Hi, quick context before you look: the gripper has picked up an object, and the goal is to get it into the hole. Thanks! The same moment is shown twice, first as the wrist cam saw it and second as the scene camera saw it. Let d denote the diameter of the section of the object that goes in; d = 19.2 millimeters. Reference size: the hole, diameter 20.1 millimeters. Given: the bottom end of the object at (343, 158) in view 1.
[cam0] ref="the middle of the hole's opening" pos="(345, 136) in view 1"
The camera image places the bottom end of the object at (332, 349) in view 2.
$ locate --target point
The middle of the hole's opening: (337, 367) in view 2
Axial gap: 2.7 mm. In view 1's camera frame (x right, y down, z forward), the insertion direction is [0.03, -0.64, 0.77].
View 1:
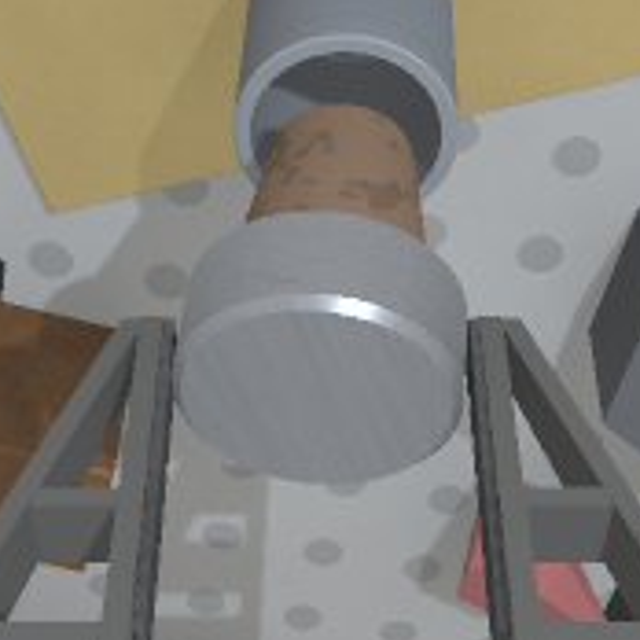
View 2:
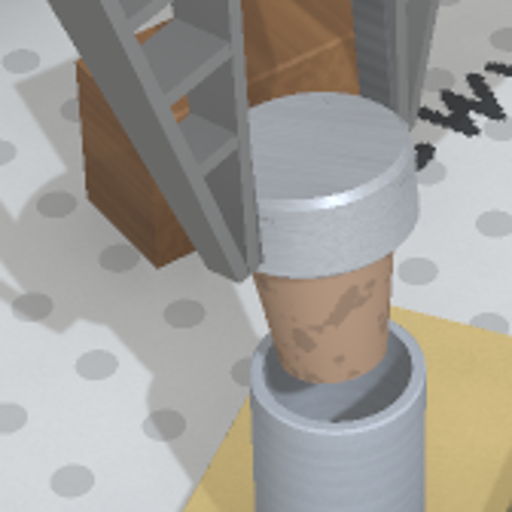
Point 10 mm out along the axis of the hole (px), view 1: (343, 191)
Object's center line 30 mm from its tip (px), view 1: (318, 379)
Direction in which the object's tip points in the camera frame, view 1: [0.08, -0.74, 0.66]
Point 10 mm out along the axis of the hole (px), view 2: (336, 313)
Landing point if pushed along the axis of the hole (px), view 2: (333, 363)
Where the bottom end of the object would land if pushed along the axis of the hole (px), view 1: (343, 143)
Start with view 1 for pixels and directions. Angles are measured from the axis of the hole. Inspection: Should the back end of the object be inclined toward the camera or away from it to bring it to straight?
The back end should be inclined 9° toward the camera.
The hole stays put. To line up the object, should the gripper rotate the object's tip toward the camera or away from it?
Rotate the tip 9° away from the camera.
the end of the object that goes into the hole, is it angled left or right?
right
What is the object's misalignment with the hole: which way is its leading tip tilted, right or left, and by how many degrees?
Right, 3 degrees
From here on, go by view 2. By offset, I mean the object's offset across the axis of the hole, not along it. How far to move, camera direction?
0.7 mm toward the camera.
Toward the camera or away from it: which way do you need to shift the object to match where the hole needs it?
Toward
